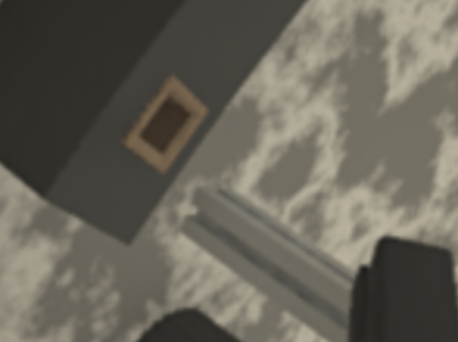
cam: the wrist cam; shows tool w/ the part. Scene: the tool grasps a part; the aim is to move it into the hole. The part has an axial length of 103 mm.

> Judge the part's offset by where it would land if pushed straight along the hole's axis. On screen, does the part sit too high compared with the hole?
No
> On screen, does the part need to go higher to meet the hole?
Yes
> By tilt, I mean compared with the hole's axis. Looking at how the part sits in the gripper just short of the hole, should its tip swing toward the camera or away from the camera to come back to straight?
Its tip should swing 4° toward the camera.
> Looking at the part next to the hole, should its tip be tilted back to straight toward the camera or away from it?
Its tip should be tilted back toward the camera.
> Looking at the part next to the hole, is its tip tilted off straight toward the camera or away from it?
Its tip is tilted off away from the camera.
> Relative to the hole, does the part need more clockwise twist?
Yes.
